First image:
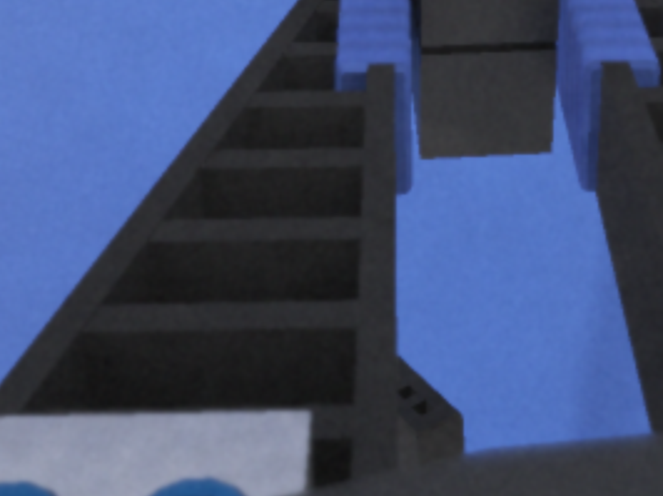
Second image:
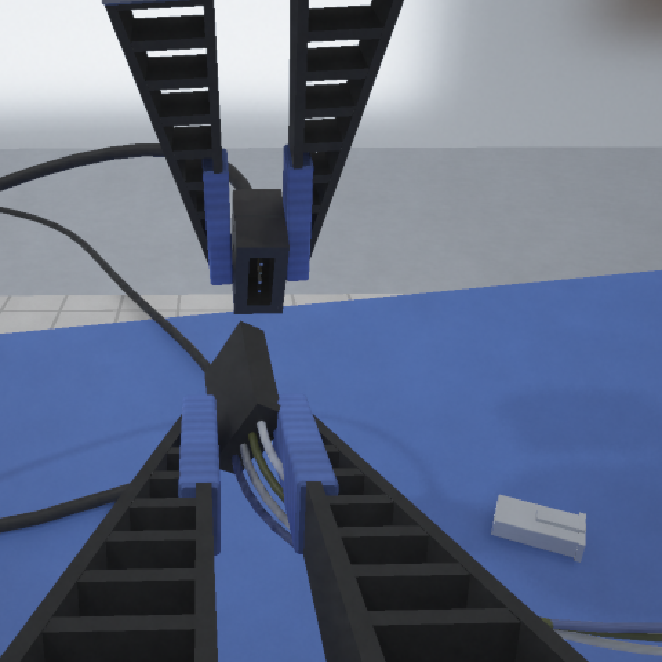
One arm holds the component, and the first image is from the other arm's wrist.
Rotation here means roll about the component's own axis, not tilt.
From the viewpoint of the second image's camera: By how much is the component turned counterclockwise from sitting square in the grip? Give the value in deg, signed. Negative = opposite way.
-29
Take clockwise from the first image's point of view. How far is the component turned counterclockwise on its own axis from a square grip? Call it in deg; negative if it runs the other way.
29
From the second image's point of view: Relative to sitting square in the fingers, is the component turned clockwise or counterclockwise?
Clockwise
